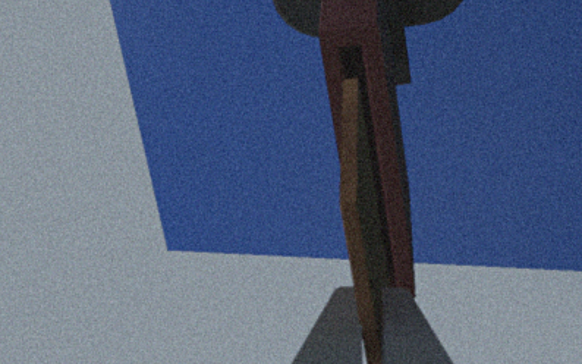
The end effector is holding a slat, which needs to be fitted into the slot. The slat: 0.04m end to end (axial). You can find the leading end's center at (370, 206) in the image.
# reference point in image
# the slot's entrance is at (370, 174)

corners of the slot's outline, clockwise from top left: (340, 48), (361, 45), (396, 286), (378, 288)
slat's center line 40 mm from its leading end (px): (371, 345)
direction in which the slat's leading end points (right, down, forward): [0.00, -0.54, 0.84]
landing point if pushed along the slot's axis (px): (370, 174)

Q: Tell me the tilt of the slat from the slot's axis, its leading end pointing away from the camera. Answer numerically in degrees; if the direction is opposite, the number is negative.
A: 0.0

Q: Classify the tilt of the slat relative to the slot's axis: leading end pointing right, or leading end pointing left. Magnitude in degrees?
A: left, 0.2°

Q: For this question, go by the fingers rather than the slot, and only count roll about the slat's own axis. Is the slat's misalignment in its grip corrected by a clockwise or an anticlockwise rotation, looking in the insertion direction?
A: Clockwise

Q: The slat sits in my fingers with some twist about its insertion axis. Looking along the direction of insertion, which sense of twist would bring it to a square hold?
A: Clockwise
